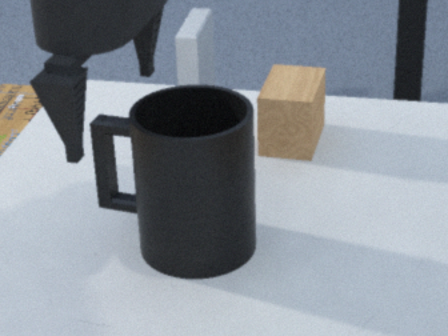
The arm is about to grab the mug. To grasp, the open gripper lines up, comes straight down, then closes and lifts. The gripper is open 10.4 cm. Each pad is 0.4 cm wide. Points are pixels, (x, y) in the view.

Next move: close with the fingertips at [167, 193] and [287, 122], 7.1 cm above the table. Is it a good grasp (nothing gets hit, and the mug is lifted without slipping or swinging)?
No.
